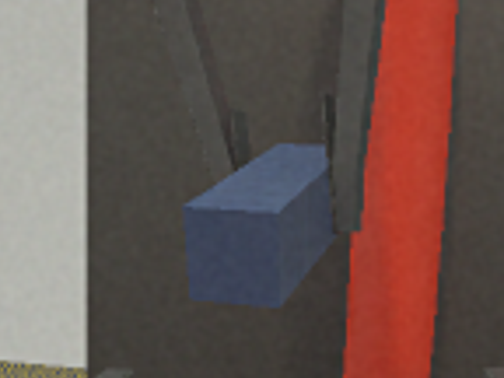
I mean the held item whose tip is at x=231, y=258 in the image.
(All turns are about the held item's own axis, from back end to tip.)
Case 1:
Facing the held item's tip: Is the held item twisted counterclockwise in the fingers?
No
